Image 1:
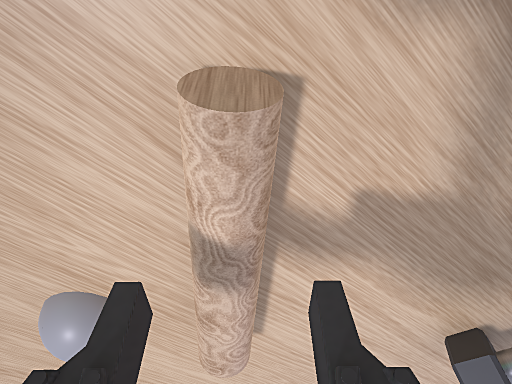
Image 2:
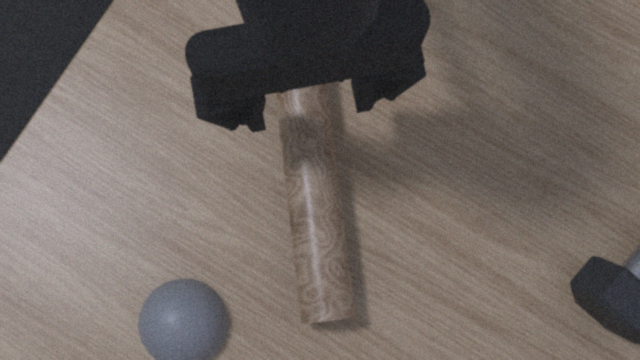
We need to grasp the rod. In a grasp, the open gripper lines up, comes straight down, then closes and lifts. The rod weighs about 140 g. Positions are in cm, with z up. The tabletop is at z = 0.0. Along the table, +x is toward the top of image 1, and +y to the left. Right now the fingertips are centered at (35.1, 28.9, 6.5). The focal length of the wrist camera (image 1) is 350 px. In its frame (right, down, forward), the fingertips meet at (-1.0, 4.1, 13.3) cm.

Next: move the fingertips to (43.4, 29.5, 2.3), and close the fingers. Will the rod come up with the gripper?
No.

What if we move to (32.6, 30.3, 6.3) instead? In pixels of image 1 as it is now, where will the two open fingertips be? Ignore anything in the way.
(126, 327) and (270, 325)

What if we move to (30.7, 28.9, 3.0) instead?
(179, 285) and (294, 284)
